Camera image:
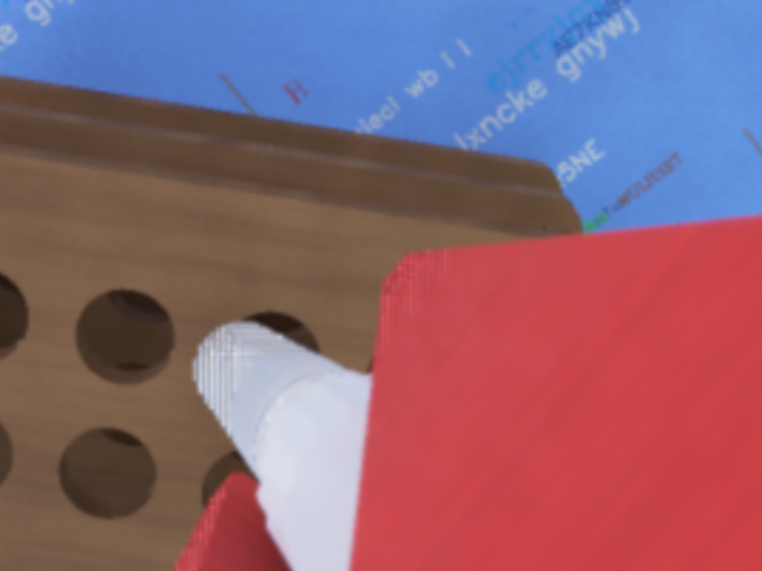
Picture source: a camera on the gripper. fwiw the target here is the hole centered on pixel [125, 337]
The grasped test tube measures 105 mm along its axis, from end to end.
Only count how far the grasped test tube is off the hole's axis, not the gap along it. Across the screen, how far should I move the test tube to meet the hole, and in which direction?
13.4 mm to the left

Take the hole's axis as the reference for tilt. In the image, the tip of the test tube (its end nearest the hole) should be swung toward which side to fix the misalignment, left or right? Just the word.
right

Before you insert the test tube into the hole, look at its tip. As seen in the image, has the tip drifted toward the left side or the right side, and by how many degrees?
The left side, 4 degrees

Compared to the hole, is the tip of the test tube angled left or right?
Left.

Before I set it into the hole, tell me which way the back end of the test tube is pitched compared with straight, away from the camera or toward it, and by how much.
Toward the camera by 15°

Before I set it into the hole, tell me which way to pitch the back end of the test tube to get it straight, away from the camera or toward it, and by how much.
Away from the camera by 15°

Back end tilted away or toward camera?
toward
